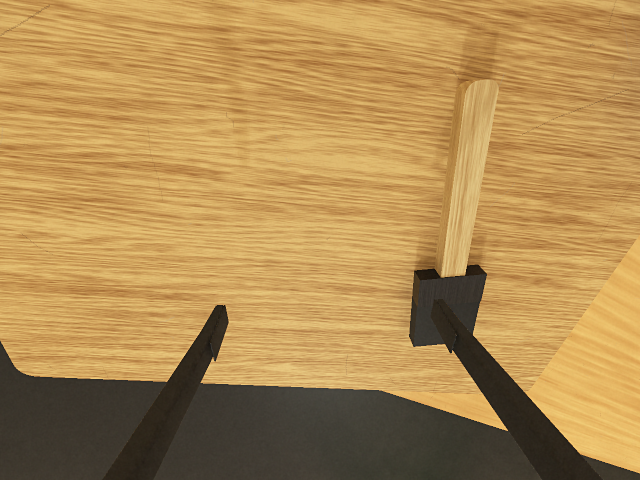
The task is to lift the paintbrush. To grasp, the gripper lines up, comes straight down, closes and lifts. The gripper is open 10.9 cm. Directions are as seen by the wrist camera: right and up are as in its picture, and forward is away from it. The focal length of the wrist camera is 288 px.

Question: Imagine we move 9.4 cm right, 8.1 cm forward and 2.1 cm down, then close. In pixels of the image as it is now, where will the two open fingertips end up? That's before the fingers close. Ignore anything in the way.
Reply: [375, 313] and [507, 310]

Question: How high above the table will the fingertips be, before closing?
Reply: 0.8 cm

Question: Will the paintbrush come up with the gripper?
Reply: Yes.
